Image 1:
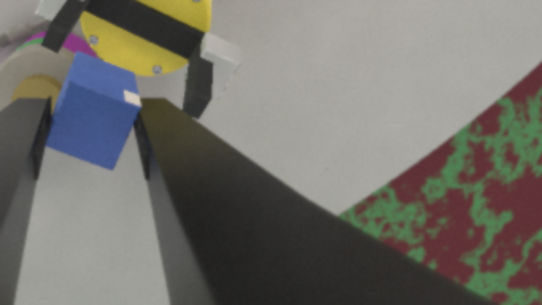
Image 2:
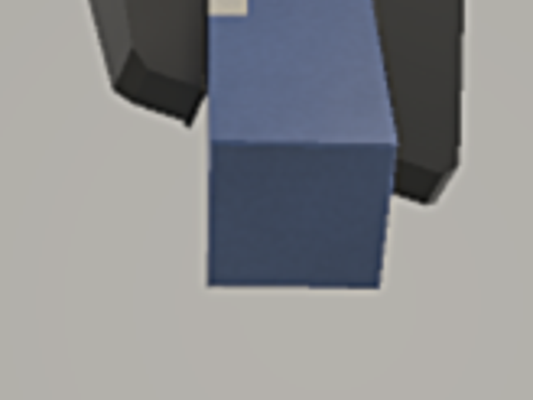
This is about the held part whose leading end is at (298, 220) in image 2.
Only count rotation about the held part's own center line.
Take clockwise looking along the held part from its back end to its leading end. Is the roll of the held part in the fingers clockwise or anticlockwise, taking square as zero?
Clockwise

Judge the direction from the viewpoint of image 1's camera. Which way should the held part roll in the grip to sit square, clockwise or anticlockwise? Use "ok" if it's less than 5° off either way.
Anticlockwise

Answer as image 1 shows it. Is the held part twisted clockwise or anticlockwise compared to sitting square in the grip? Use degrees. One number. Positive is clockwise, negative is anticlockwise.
21.6

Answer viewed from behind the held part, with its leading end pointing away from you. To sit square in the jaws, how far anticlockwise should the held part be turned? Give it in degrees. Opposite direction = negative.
21.6
